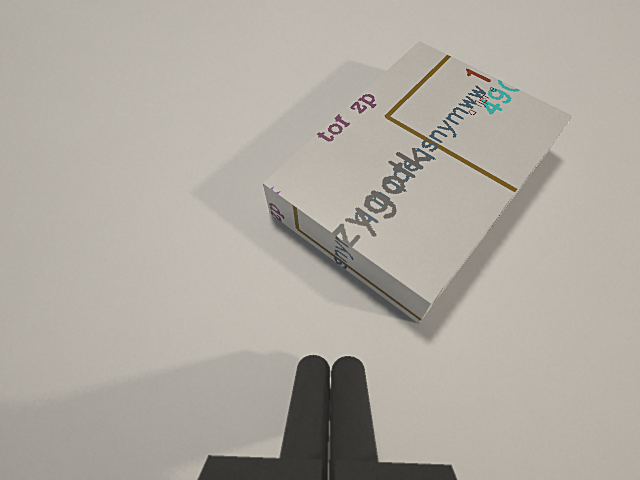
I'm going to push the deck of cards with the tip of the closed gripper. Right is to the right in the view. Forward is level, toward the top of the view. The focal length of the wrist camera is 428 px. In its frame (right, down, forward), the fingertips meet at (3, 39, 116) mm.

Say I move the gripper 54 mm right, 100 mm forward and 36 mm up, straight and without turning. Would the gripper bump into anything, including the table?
Yes.

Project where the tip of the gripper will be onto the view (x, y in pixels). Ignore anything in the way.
(503, 24)

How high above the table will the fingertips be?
42 mm
